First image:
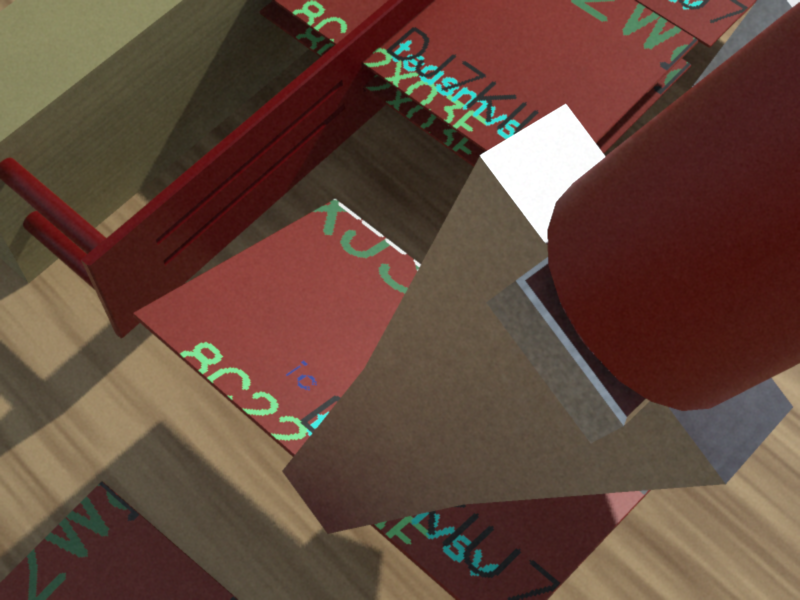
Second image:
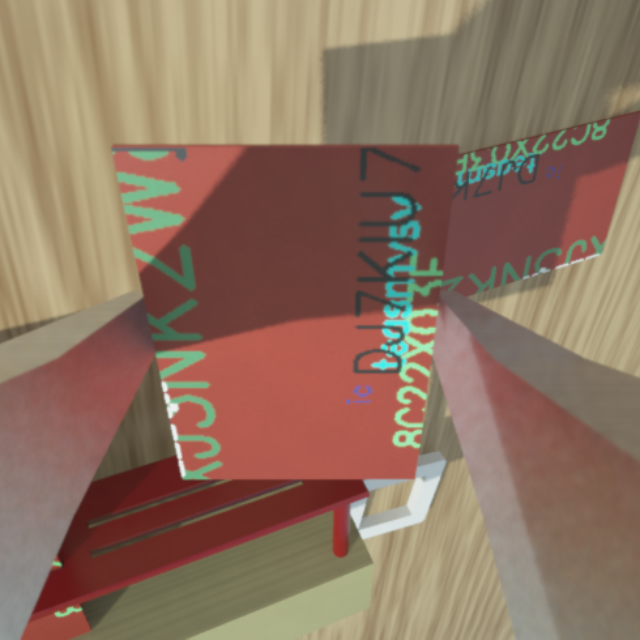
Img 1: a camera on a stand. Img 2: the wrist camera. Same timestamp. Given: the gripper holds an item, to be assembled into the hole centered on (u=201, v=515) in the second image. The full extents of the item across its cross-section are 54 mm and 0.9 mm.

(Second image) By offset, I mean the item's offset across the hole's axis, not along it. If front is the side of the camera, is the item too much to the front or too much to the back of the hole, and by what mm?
Too much to the front, 9 mm.
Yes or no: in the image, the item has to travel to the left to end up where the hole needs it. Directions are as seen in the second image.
Yes
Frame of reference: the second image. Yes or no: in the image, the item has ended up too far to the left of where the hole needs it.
No
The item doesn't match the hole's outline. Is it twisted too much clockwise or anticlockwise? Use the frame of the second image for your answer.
clockwise
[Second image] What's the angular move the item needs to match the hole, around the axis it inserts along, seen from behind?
22 degrees counterclockwise
